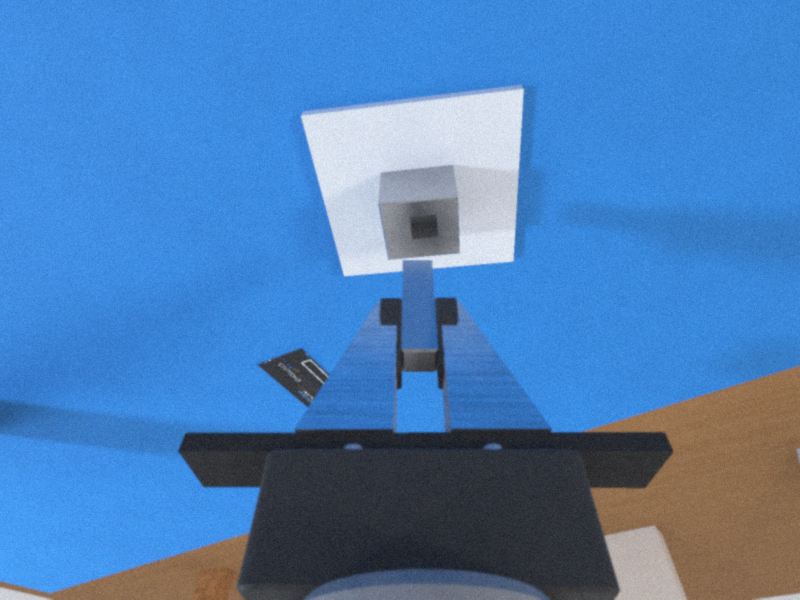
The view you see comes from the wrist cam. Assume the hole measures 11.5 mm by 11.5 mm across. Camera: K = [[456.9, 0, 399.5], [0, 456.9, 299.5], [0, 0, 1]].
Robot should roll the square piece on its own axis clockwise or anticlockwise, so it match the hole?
anticlockwise

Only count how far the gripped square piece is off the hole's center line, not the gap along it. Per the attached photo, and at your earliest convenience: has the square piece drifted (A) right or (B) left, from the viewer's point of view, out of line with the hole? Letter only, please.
B

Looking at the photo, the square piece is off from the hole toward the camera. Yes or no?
No

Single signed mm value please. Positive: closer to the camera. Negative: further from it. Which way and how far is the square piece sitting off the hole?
-3.2

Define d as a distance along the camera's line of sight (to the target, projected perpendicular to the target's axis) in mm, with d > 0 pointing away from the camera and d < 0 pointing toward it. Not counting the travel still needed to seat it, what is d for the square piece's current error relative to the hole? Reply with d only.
3.2
